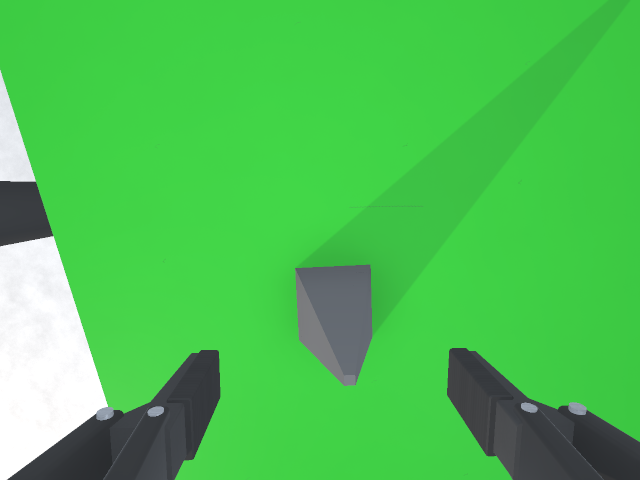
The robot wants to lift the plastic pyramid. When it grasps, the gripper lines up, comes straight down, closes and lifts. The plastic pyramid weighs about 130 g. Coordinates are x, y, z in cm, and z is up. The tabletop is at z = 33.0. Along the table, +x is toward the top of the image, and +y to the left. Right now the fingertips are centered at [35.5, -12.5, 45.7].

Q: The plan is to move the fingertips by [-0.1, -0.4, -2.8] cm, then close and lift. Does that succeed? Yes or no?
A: Yes

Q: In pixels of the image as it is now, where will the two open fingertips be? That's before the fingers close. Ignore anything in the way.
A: [241, 348] and [435, 347]

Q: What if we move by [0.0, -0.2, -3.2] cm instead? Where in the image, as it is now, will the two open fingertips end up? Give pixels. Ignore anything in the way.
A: [237, 343] and [429, 342]

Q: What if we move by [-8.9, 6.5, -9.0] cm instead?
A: [159, 434] and [302, 432]

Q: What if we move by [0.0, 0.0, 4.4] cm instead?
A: [187, 440] and [495, 437]
